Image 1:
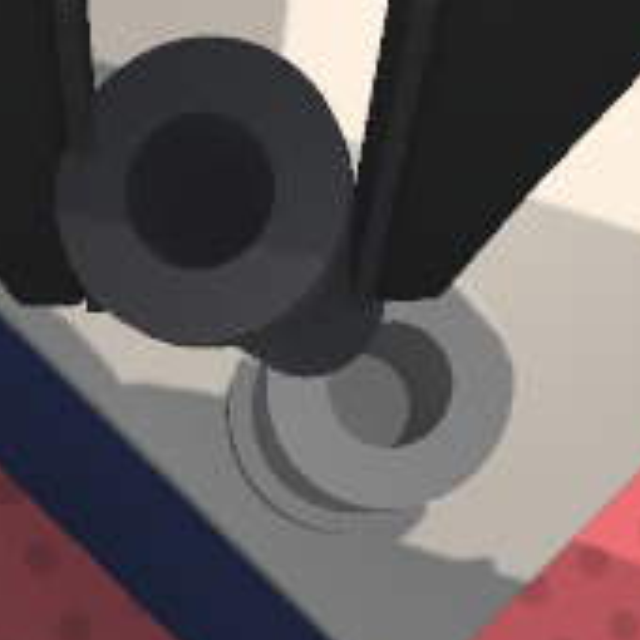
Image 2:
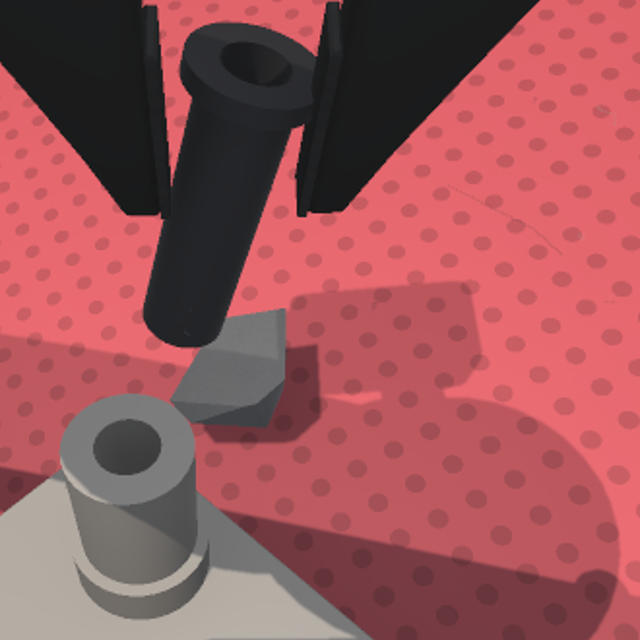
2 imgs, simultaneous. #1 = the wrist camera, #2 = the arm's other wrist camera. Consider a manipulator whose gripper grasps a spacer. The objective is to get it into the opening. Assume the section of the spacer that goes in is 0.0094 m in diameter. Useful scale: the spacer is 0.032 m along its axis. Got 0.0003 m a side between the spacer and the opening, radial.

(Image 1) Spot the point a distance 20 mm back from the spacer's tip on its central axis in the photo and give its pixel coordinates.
[249, 241]
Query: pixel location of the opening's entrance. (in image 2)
[127, 446]
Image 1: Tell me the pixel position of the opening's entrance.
[390, 384]
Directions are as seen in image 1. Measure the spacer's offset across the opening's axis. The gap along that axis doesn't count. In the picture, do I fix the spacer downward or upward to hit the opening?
Fix it downward in the picture.
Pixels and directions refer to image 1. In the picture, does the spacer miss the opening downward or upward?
It misses upward in the picture.
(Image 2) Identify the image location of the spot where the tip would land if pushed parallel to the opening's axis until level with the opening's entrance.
[188, 460]
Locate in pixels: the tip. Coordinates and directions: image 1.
[308, 299]
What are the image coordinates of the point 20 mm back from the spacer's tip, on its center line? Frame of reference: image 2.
[223, 176]
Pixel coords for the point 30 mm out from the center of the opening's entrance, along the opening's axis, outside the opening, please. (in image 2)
[105, 298]
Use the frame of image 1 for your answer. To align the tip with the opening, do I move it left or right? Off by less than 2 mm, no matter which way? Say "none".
right
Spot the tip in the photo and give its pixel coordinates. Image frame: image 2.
[182, 317]
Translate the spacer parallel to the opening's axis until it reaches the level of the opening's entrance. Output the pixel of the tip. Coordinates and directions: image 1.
[277, 352]
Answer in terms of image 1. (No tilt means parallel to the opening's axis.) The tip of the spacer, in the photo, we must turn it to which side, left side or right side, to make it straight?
left
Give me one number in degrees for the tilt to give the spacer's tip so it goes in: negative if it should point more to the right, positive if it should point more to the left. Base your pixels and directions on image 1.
+13°
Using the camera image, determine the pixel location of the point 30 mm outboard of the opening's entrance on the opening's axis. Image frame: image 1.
[456, 340]
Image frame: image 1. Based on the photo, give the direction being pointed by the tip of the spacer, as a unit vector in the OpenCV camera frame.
[0.24, -0.10, 0.97]
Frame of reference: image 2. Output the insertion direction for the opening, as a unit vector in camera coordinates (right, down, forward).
[0.02, 0.60, 0.80]
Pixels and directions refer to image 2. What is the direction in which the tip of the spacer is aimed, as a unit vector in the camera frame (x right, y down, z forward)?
[-0.21, 0.58, 0.79]
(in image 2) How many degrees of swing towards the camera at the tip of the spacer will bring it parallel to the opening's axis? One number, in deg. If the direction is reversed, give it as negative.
2
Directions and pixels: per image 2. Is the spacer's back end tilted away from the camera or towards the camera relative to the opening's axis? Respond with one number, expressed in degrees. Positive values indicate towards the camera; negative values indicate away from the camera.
2
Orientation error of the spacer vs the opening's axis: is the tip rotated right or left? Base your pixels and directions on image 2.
left
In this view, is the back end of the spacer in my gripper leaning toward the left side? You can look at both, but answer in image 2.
No
